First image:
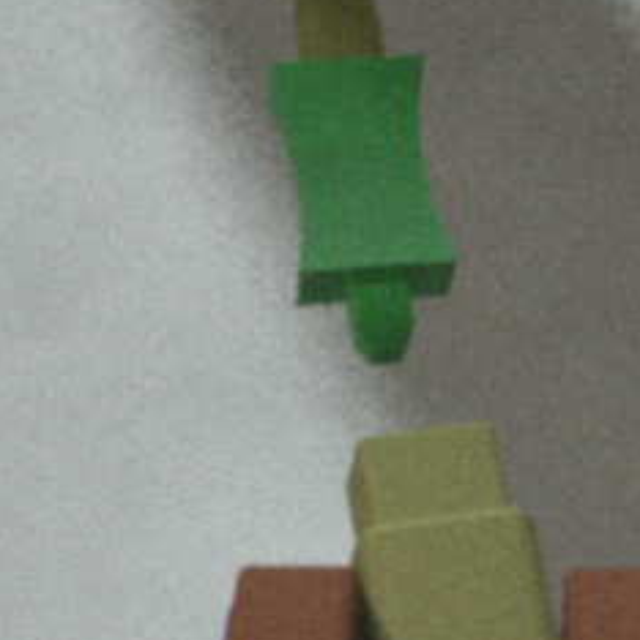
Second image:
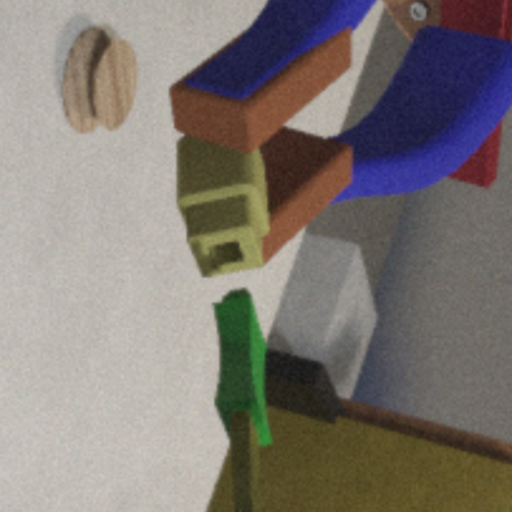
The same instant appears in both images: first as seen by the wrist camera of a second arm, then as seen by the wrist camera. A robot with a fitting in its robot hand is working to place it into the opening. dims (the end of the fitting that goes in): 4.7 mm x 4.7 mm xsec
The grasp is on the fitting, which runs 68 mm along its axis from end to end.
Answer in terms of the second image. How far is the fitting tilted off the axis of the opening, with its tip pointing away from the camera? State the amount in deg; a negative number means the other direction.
2
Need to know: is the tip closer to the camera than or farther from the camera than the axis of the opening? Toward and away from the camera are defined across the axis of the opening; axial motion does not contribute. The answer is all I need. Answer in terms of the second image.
farther
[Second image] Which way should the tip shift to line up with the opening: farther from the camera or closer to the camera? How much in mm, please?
0.9 mm closer
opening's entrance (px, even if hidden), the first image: [416, 453]
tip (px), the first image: [386, 357]
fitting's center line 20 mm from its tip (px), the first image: [353, 139]
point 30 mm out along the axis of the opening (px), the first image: [352, 126]
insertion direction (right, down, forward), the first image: [0.19, 0.95, -0.26]
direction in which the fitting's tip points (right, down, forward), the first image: [0.15, 0.95, -0.27]
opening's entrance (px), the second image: [225, 254]
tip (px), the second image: [238, 293]
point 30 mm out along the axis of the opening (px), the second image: [233, 404]
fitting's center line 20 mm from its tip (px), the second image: [242, 393]
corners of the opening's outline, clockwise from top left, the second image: [206, 247], [237, 241], [244, 261], [214, 267]
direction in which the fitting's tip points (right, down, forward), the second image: [0.03, -0.81, 0.59]
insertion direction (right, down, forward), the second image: [0.01, -0.83, 0.56]
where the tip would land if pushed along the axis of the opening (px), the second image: [236, 257]
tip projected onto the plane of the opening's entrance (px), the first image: [404, 448]
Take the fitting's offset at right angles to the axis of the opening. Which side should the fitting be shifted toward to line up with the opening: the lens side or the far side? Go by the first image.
the far side
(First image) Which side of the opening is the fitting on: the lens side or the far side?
the lens side
